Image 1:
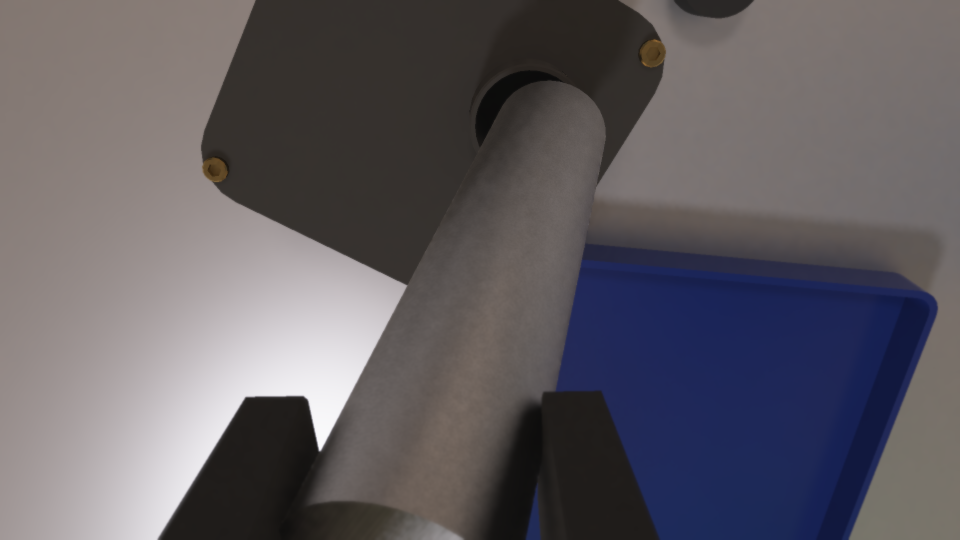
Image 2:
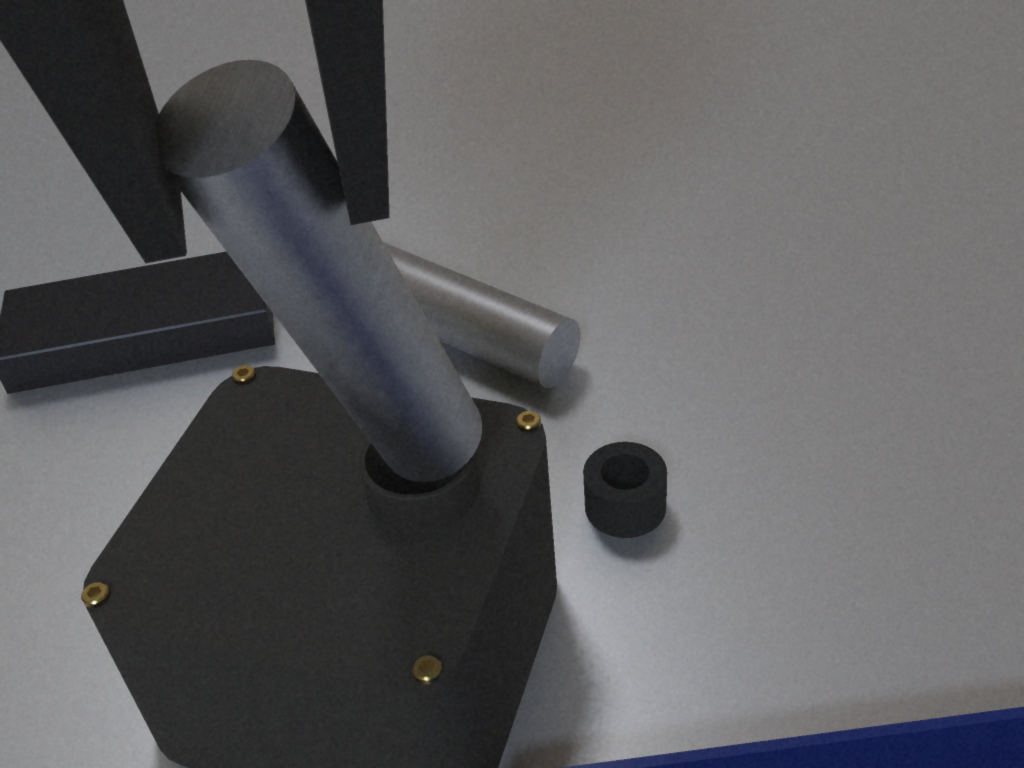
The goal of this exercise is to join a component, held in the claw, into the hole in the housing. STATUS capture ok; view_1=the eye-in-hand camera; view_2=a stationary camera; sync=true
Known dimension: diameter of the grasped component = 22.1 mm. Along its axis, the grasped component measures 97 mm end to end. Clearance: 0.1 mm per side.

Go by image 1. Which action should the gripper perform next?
Tilt the component's rear end 14° right and 13° up in the image, pivoting on its tip. Move the component 3.8 mm left and 0.6 mm up in the image. Then slide it straight in.
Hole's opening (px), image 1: [528, 125]
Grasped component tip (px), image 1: [549, 134]
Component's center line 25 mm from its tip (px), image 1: [528, 194]
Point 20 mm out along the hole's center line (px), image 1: [536, 146]
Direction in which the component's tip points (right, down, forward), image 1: [0.23, -0.57, 0.79]
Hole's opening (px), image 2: [416, 455]
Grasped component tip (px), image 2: [431, 434]
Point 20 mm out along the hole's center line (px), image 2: [404, 386]
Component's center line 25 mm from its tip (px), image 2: [391, 373]
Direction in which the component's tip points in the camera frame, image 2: [0.25, 0.50, 0.83]
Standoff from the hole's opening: 5.9 mm
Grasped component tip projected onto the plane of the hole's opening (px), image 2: [434, 453]
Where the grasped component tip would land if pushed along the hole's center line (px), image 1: [547, 128]
